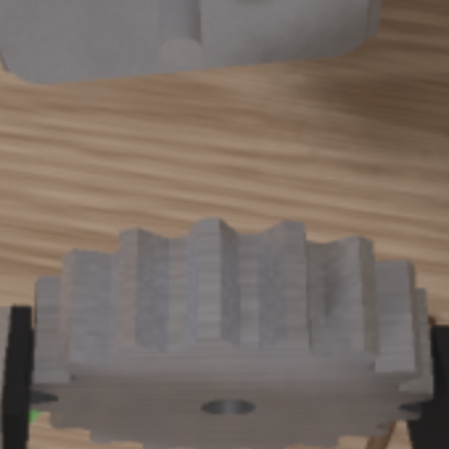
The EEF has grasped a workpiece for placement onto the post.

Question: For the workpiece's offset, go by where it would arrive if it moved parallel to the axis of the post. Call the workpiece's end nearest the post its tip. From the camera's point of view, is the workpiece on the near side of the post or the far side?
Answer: The far side.
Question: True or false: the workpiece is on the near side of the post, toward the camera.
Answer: False
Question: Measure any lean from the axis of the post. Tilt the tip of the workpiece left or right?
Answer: Left
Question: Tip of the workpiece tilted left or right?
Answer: Right
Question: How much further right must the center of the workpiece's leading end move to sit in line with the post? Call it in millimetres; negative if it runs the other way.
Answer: -4.3
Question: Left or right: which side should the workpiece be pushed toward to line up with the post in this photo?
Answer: left
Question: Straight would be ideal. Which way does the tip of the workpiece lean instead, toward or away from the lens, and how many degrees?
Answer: Toward the lens, 4°
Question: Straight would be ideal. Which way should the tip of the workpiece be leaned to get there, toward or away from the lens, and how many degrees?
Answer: Away from the lens, 4°
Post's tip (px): x=180, y=52
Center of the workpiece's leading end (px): x=227, y=306
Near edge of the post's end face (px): x=179, y=37
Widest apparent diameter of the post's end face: 43 px
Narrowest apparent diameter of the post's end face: 28 px
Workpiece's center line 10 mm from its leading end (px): x=228, y=382
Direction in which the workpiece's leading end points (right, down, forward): [0.01, -0.94, 0.33]
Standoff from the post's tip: 38.1 mm
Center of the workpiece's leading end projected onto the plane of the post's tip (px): x=212, y=62
